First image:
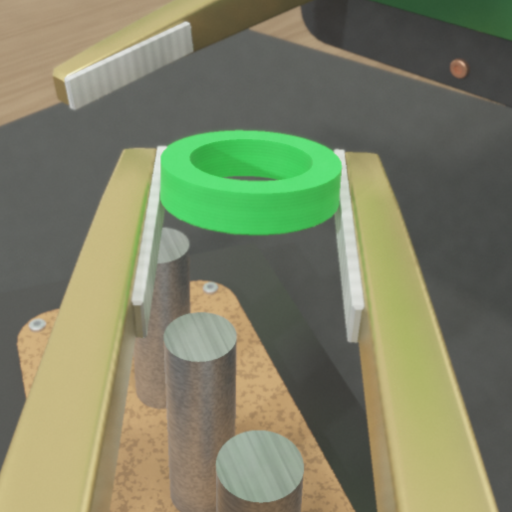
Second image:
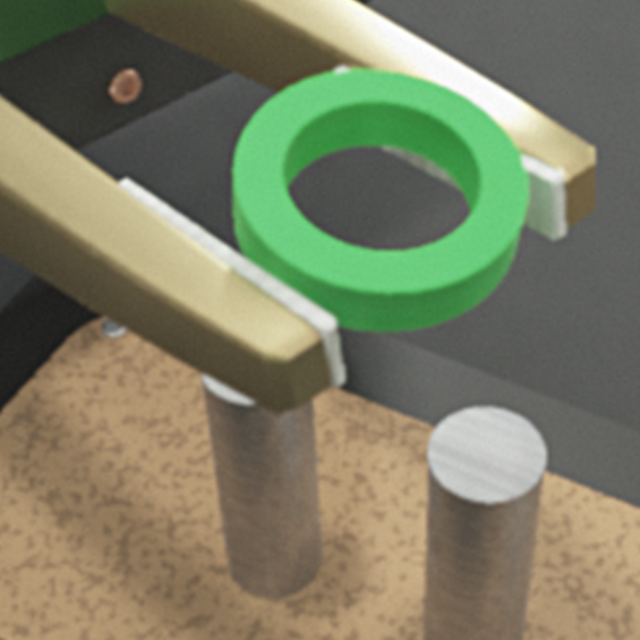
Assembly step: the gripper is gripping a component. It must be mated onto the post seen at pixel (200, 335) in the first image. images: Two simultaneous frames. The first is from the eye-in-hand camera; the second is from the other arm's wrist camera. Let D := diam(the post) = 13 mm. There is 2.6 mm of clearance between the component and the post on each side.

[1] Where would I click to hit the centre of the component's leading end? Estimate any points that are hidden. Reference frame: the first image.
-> (249, 197)

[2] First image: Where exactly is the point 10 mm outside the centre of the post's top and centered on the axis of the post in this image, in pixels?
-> (199, 290)

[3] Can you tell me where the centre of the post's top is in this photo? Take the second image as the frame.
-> (487, 453)

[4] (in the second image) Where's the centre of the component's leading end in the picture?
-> (377, 217)

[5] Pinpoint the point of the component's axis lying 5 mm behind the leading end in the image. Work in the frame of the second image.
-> (381, 181)

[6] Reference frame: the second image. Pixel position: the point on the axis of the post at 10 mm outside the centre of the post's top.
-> (491, 393)

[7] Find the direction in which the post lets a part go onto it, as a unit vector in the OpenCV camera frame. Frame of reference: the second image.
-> [-0.01, 0.72, 0.69]

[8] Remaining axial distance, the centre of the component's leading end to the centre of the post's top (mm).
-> 34.3 mm

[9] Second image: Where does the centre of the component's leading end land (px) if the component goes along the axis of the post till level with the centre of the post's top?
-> (378, 447)

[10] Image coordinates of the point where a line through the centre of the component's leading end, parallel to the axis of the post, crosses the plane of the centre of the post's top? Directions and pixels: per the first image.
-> (246, 371)

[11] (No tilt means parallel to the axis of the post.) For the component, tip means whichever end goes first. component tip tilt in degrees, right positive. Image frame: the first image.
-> -1.6

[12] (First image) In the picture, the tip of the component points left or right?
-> left

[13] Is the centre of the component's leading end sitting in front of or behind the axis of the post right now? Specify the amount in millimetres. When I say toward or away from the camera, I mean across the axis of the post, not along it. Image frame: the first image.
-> In front, 8.9 mm

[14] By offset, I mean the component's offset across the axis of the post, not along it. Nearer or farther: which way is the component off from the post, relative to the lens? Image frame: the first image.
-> Nearer

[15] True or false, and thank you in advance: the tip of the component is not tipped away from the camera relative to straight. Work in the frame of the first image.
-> True

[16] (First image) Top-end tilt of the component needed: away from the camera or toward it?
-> The top end needs tilting 9.0° toward the camera.

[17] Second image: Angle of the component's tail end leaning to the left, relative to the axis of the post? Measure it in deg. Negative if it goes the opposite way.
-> -5.5

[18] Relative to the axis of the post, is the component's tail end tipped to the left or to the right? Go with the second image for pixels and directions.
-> Right

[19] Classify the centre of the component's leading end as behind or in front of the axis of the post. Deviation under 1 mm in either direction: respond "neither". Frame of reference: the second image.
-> neither
